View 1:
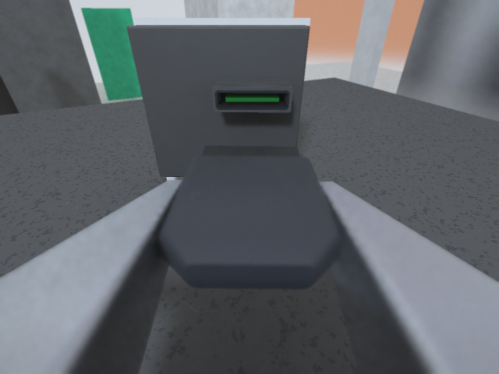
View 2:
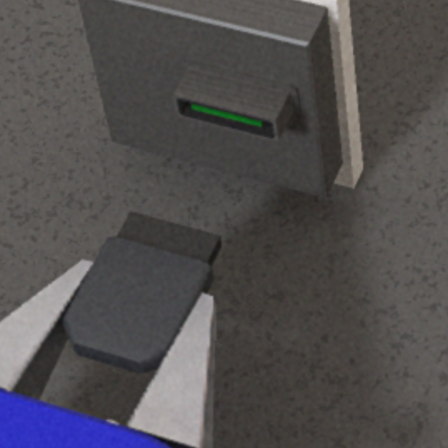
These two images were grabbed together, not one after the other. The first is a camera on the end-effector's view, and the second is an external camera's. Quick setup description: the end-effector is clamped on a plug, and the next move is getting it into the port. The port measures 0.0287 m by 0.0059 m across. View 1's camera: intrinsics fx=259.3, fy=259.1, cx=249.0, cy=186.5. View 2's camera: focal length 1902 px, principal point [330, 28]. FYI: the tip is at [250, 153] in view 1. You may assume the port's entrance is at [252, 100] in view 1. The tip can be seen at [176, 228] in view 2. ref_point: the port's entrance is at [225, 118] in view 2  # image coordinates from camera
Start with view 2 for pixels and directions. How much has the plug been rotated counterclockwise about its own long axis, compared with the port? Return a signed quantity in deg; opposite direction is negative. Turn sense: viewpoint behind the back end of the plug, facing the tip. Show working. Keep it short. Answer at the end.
Across its tip, its midline runs from [131, 216] to [221, 240]
Matched to the port, that would run from [131, 216] to [221, 240]
So it's rolled about 0°
Answer: 0

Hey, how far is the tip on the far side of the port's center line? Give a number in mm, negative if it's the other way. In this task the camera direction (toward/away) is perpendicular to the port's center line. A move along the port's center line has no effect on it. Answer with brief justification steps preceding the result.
View 2: tip at [176, 228], port at [225, 118]
View 1: tip at [250, 153], port at [252, 100]
Let g be the gap along the axis, d the offset away from view 2's camera, and s the offset to the right in view 2
s ≈ 2.3 mm
In view 2 it looks 34.0 mm out along the axis: 0.83 g + 0.56 d = 34.0
In view 1 it looks 15.6 mm out along the axis: 0.26 g + 0.9 d + 0.36 s = 15.6
Solving: g = 37.1 mm, d = 5.7 mm
Answer: +5.7

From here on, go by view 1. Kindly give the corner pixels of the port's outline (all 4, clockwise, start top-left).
[217, 92], [287, 93], [286, 107], [218, 107]

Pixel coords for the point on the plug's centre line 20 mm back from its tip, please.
[250, 189]

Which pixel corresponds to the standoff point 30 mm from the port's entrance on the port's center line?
[251, 126]

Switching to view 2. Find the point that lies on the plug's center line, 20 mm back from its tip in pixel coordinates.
[147, 283]

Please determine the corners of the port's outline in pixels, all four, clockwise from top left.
[179, 100], [269, 123], [271, 136], [182, 113]

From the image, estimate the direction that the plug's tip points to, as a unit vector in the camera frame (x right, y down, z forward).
[0.35, -0.70, 0.63]

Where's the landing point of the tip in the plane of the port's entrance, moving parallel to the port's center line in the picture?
[227, 131]

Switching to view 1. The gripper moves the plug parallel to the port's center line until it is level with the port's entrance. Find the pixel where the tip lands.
[251, 114]
